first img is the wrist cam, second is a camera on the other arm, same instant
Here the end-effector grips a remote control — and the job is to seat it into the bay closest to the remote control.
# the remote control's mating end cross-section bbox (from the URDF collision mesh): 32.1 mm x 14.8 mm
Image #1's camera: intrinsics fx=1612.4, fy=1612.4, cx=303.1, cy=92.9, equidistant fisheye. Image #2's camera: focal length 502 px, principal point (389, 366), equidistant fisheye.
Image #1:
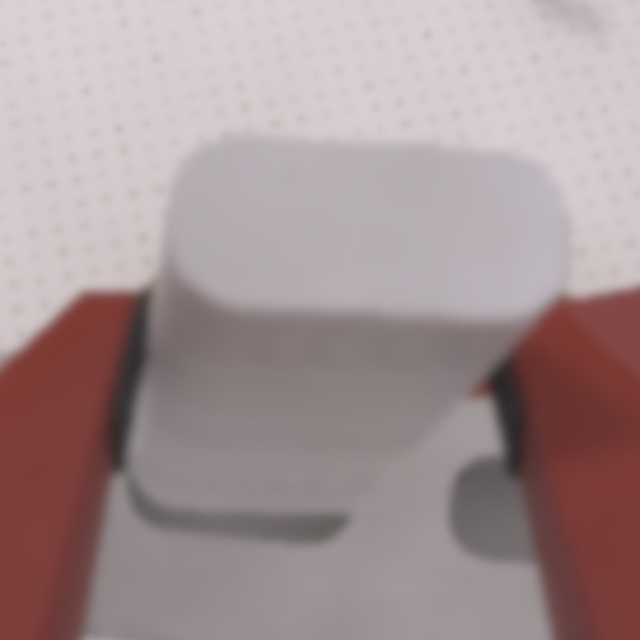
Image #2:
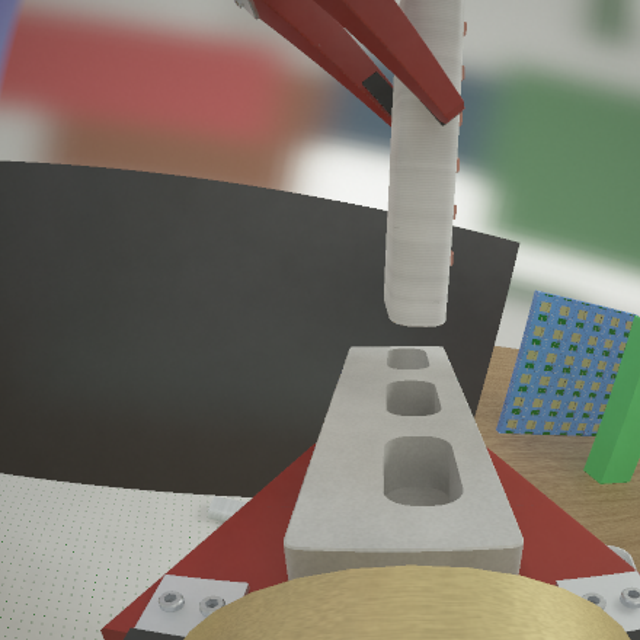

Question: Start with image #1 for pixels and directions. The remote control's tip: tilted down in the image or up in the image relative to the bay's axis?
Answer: Down
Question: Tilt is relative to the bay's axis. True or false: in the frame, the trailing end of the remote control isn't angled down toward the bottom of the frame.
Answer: True
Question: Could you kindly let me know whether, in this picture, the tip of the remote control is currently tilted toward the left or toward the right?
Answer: The tip is tilted toward the left.
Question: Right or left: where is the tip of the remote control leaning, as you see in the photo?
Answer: left
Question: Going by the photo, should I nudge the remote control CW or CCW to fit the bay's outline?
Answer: Nudge it 5° CW.
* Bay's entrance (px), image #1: (240, 484)
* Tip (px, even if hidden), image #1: (257, 456)
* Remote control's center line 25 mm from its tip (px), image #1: (279, 412)
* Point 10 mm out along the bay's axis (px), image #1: (238, 473)
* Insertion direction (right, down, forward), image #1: [-0.01, 0.39, 0.92]
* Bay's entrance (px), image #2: (412, 396)
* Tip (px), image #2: (412, 309)
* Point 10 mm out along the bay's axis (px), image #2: (412, 364)
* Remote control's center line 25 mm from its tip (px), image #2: (417, 221)
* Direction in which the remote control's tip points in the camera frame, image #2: [-0.04, 0.93, 0.38]
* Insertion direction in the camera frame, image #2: [0.00, 0.96, 0.26]
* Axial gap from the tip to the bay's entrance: 26.8 mm
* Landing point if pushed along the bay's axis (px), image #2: (411, 399)
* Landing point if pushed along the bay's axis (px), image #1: (261, 487)
